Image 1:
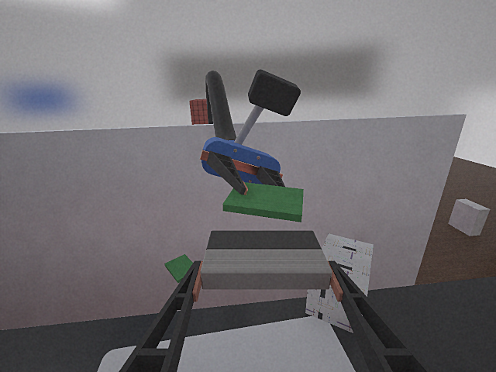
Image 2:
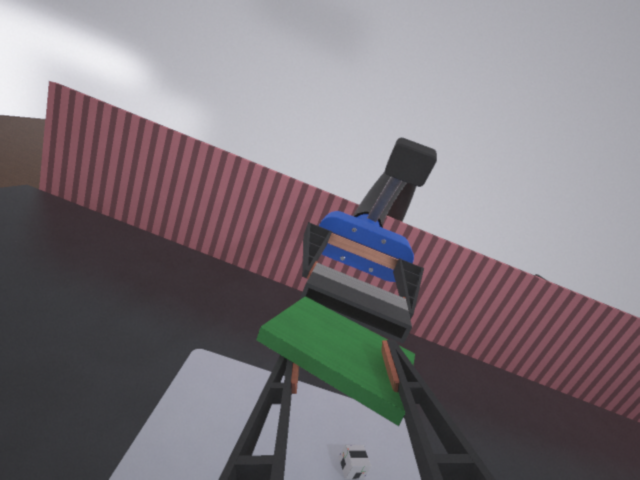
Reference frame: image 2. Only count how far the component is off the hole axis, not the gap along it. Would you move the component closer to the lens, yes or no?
No

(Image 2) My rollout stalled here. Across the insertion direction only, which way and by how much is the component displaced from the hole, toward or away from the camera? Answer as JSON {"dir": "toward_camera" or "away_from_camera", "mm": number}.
{"dir": "toward_camera", "mm": 5.6}

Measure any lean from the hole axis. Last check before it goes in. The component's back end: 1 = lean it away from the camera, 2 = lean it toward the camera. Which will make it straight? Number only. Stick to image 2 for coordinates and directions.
1

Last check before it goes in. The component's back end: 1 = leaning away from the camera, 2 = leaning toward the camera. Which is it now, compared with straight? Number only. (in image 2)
2

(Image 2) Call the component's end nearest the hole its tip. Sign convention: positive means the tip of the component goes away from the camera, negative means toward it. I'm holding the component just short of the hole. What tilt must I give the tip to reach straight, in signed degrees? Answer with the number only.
-7

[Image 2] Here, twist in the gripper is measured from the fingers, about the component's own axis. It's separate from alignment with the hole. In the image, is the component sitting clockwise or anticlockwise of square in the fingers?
clockwise

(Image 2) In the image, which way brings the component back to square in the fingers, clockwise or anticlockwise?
anticlockwise

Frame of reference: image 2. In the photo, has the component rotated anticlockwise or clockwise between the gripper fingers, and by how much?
It has rotated 21° clockwise between the fingers.

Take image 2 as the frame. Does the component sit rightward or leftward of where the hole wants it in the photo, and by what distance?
Rightward, 1.1 mm

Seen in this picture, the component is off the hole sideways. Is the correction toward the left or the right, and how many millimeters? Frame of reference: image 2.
Toward the left, 1.1 mm

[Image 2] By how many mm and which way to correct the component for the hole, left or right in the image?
1.1 mm left

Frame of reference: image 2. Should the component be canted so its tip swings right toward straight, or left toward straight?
Left

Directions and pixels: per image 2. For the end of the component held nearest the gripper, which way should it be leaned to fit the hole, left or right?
right
